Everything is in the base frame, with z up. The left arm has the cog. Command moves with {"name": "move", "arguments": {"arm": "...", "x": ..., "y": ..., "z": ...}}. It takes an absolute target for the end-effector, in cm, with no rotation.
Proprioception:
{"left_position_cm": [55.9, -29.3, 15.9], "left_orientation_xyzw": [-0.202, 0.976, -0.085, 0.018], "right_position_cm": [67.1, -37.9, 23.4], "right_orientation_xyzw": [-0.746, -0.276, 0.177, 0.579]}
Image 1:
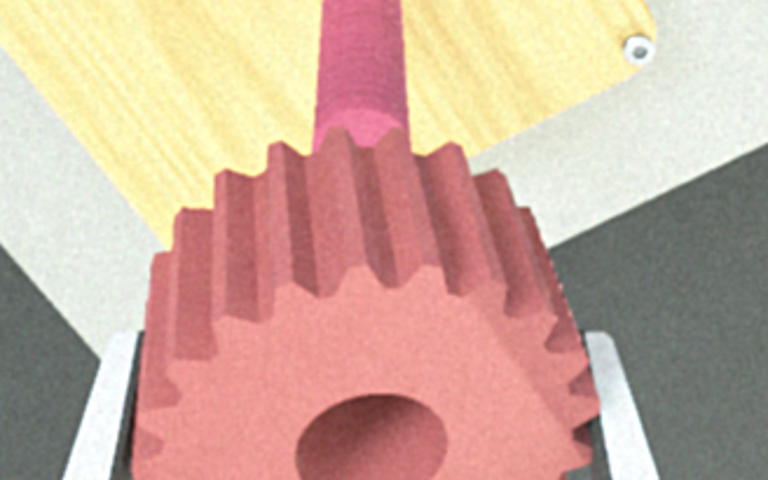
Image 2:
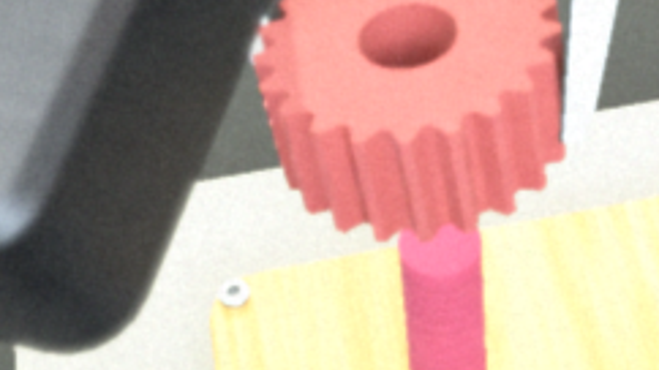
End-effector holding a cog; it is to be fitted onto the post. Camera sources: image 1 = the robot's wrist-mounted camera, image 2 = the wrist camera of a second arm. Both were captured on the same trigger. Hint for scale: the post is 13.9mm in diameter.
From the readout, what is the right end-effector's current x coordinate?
67.1
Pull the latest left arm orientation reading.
[-0.202, 0.976, -0.085, 0.018]
